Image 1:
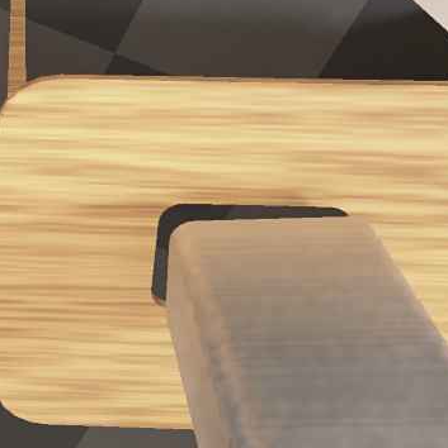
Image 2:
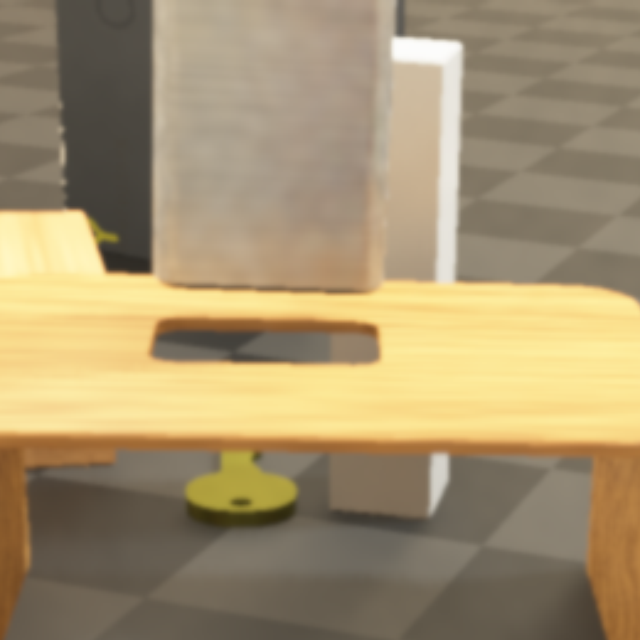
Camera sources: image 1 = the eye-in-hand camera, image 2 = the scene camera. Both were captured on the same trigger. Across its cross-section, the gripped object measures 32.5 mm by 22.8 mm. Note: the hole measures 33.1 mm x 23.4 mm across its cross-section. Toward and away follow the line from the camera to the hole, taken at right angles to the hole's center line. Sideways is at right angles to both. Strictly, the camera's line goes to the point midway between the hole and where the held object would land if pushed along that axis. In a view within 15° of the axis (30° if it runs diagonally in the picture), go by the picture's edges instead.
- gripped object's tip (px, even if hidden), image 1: (264, 271)
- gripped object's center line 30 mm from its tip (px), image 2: (272, 66)
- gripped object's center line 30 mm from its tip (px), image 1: (325, 413)
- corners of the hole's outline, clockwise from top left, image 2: (157, 315), (378, 320), (382, 366), (145, 361)
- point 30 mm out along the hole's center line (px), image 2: (266, 134)
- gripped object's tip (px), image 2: (268, 274)
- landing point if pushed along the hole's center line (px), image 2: (268, 331)
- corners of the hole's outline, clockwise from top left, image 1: (160, 202), (355, 207), (331, 313), (149, 308)
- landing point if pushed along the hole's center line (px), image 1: (252, 239)

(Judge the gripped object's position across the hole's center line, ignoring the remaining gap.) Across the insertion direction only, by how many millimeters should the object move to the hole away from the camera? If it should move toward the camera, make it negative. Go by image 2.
-4.5 mm

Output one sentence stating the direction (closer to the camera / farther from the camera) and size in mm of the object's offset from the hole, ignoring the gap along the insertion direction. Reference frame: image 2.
The object is 4.5 mm farther from the camera.

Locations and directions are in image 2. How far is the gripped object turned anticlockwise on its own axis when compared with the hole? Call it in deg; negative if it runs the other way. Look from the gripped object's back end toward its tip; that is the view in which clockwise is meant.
3
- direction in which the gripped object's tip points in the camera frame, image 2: [-0.08, 0.92, 0.39]
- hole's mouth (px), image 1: (248, 259)
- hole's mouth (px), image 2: (267, 340)

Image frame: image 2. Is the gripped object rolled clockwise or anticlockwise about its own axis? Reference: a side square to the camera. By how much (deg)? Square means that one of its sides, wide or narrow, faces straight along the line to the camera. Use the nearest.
anticlockwise, 2 deg

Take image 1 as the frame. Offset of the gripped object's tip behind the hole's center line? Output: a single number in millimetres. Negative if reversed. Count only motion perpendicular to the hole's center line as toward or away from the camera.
-4.1

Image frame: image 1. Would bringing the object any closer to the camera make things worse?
Yes
